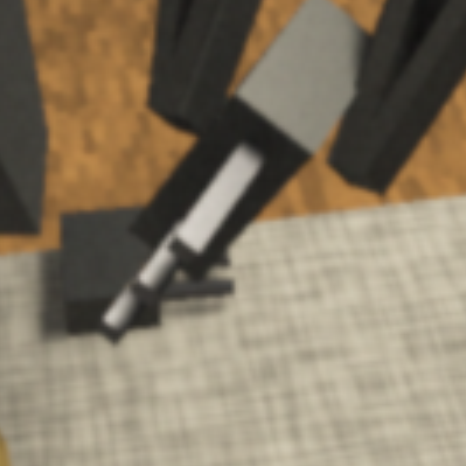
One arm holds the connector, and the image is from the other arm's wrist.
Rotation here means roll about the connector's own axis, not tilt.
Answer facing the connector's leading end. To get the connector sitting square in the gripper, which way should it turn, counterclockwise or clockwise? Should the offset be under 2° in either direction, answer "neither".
counterclockwise

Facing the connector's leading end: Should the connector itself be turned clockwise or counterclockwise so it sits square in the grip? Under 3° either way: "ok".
counterclockwise
